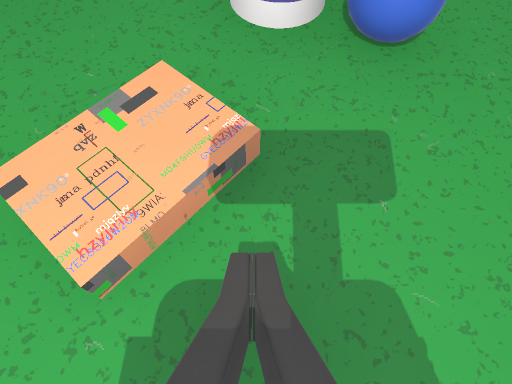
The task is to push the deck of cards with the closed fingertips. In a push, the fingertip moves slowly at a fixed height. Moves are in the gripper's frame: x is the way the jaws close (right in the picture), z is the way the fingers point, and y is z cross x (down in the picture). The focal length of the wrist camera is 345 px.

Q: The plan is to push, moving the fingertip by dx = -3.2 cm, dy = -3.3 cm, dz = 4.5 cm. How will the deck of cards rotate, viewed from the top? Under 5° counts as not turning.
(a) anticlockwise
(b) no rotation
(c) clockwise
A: a

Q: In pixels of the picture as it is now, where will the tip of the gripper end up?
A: [175, 140]

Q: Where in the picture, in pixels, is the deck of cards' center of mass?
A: [135, 164]
